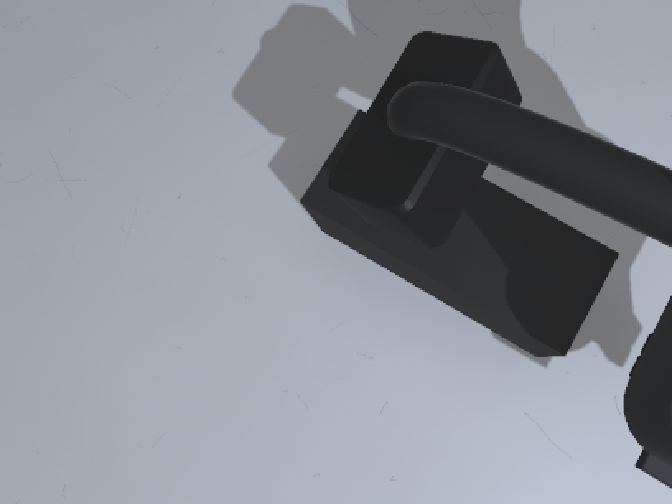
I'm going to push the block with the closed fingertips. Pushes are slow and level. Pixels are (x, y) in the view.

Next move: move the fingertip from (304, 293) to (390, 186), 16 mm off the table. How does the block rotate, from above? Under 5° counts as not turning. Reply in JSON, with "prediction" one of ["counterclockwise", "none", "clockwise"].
{"prediction": "clockwise"}
